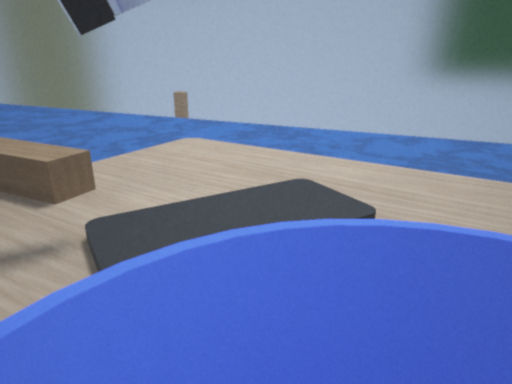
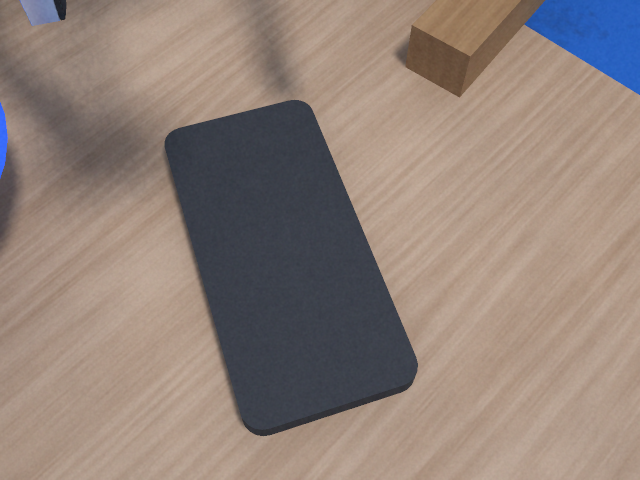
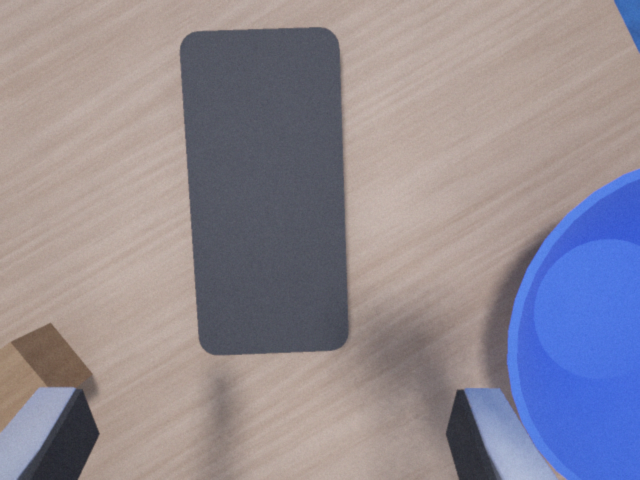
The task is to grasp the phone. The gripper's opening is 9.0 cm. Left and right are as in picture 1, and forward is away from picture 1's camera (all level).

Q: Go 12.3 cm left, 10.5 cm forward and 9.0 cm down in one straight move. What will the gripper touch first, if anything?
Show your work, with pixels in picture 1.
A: Path of the gripper's tip: (115, 18) to (13, 171)
Height above the table: 10.0 cm to 1.0 cm
After 14.2 cm, a finger hits the bar at (17, 143).
Answer: The bar
